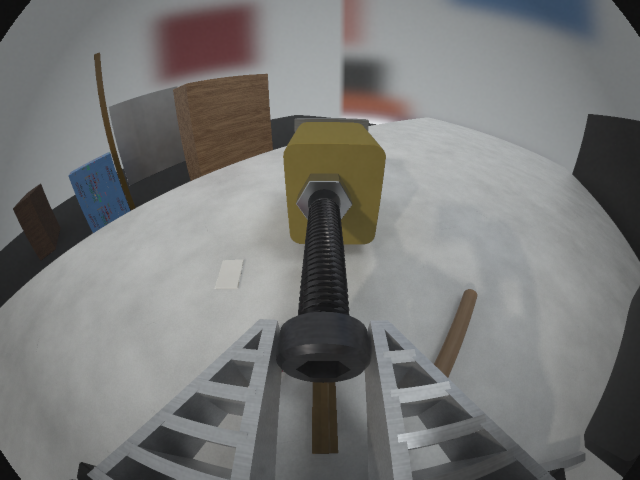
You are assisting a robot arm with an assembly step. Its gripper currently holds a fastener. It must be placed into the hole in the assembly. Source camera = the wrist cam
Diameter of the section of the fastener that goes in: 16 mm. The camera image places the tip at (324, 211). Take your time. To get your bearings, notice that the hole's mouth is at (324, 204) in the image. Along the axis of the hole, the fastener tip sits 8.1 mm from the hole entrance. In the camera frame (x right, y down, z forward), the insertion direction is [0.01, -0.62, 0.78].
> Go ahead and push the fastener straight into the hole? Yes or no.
Yes. It's lined up and straight, so guide it straight in.
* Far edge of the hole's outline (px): (324, 218)
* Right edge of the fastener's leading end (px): (338, 211)
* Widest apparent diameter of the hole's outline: 33 px
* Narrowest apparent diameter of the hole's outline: 29 px
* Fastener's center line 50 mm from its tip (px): (323, 286)
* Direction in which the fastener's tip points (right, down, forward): [0.01, -0.62, 0.78]
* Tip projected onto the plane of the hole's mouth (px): (324, 203)
